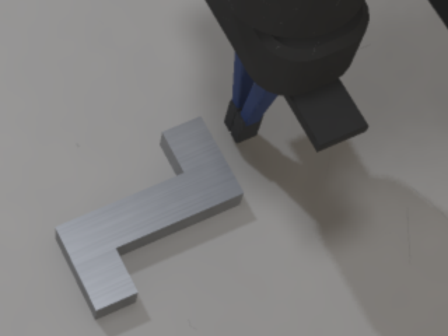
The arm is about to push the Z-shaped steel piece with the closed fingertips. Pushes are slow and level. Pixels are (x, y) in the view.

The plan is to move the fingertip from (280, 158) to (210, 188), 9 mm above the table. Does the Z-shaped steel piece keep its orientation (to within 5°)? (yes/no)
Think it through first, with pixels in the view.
In the view, it goes mostly left.
The center of mass is at (149, 215).
The push's line passes through the center of mass.
Pushing left, through the center of mass, slides it with almost no turn.
Answer: yes
